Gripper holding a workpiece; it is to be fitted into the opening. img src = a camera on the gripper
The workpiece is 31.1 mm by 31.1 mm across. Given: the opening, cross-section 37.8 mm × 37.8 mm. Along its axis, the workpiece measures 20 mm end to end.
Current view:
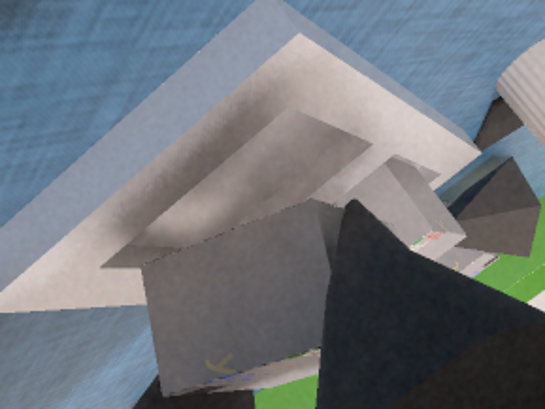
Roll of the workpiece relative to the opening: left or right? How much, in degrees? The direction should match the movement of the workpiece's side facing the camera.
left, 3 degrees
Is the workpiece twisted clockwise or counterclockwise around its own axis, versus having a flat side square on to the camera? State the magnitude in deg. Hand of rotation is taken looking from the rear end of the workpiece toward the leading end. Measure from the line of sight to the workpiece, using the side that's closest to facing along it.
counterclockwise, 27 degrees
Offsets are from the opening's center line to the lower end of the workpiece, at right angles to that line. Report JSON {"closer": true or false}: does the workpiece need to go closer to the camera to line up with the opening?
{"closer": true}
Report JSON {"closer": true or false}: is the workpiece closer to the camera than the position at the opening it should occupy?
{"closer": false}
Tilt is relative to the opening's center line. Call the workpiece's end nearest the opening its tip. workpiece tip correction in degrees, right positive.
-19
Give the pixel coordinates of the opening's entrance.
(248,200)
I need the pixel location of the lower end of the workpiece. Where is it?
(274,243)
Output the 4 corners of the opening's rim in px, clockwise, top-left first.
(98,268), (289,106), (373,143), (219,268)
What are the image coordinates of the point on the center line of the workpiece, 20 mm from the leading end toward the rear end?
(303,367)
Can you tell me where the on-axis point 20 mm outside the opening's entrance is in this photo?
(315,303)
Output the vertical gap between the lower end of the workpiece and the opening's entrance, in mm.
8 mm
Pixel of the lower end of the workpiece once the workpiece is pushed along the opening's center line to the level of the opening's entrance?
(250,205)
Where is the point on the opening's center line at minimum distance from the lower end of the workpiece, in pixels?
(273,238)
